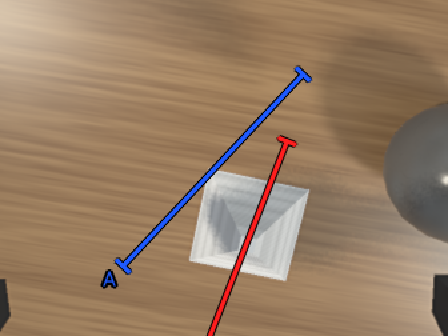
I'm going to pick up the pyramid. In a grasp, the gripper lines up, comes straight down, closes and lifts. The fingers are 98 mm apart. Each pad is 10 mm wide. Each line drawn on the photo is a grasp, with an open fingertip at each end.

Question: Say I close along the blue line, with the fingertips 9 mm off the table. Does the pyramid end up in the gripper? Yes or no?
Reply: No
